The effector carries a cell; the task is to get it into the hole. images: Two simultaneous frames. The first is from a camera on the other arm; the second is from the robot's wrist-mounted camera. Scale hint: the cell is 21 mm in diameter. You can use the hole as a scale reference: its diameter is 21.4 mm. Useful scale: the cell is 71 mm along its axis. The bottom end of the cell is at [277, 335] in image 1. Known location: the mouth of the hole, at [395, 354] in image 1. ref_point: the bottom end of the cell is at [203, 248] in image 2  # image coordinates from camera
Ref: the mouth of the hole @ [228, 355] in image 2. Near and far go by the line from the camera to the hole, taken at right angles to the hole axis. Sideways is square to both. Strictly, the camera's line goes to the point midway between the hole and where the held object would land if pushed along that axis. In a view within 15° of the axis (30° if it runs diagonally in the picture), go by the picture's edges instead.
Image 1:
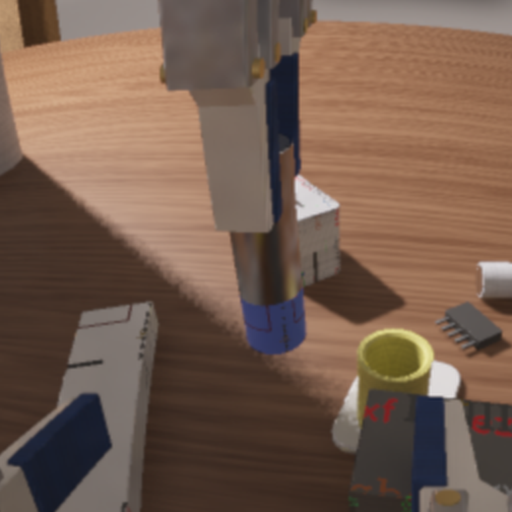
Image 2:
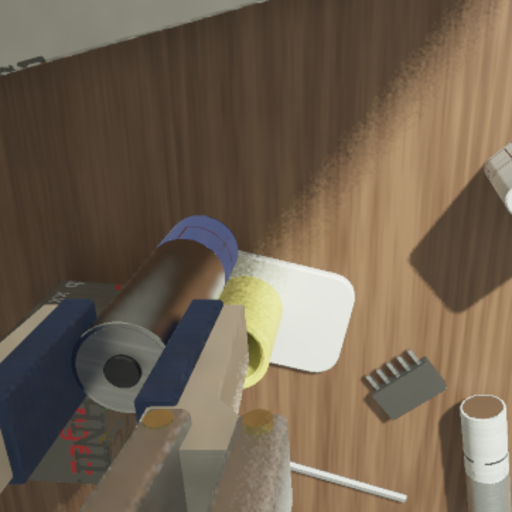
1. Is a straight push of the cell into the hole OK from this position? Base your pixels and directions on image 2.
No. Shift the cell 22 mm right and 35 mm away from the camera. Then guide it straight in.
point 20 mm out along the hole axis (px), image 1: [397, 310]
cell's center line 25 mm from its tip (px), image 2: [181, 281]
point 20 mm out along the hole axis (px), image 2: [215, 388]
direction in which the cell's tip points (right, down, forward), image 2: [-0.01, -0.38, 0.92]
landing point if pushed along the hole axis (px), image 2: [209, 239]
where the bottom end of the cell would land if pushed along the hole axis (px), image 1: [279, 352]
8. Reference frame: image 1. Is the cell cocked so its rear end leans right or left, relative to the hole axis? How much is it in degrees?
1° left
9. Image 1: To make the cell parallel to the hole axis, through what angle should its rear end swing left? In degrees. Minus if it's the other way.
-1
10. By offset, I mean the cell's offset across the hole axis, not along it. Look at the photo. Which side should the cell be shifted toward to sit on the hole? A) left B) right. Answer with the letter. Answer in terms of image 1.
B
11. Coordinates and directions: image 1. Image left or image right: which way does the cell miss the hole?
Image left
